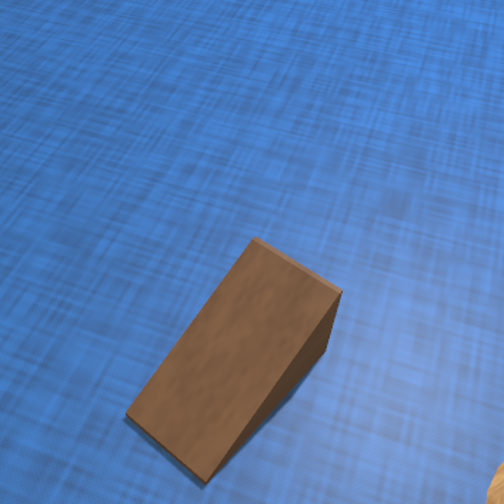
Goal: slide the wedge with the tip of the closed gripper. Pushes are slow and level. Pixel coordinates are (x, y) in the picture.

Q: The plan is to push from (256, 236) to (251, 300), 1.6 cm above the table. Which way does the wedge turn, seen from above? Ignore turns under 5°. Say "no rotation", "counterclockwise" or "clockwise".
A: no rotation
